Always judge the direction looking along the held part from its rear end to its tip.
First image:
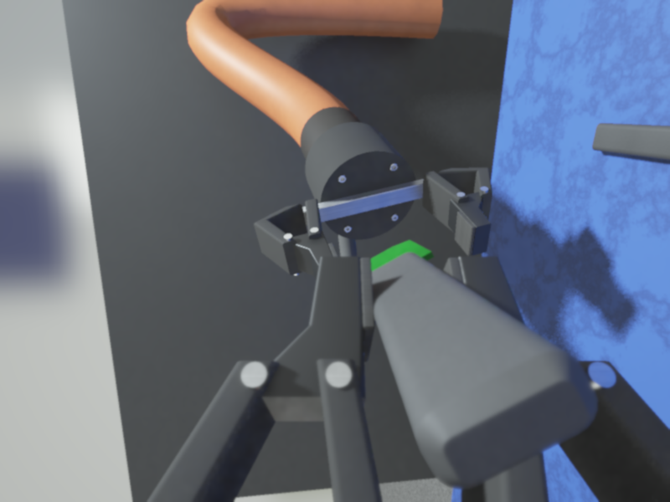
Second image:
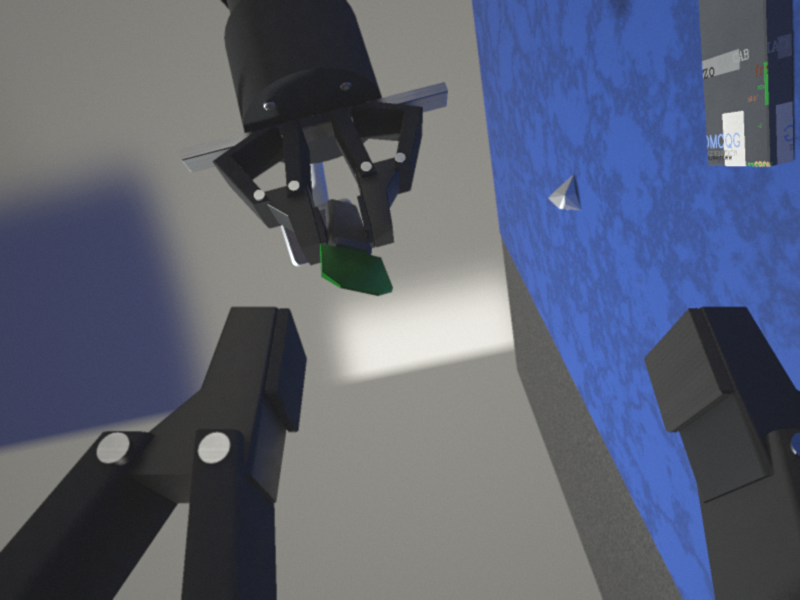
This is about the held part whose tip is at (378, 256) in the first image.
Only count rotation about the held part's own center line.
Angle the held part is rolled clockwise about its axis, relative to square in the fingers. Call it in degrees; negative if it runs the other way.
-30
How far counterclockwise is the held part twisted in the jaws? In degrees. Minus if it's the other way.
+30
